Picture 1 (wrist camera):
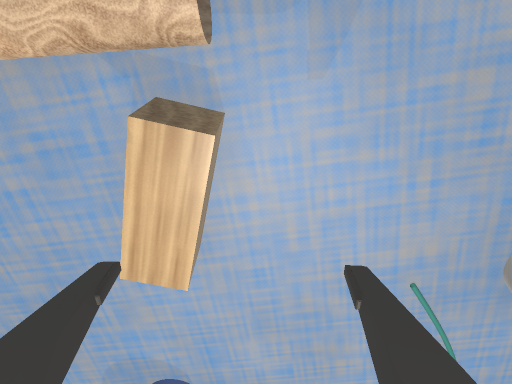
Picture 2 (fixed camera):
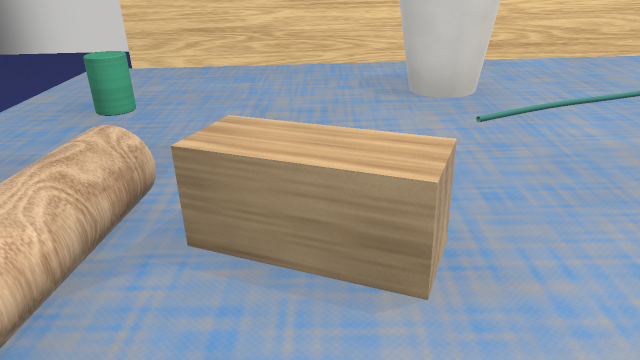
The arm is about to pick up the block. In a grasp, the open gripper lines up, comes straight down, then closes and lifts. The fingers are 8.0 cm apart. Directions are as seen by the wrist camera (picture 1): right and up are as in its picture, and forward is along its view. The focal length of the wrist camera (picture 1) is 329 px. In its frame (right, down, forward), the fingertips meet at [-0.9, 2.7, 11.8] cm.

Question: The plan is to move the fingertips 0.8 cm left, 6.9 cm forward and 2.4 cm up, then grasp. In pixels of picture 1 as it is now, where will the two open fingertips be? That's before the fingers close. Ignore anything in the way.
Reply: [156, 196] and [297, 197]

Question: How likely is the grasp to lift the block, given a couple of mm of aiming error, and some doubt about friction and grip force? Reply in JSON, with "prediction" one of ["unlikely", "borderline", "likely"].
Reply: {"prediction": "unlikely"}

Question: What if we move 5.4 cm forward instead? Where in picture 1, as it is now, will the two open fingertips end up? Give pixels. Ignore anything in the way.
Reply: [163, 242] and [316, 244]

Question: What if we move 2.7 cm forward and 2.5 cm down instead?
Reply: [146, 307] and [327, 310]
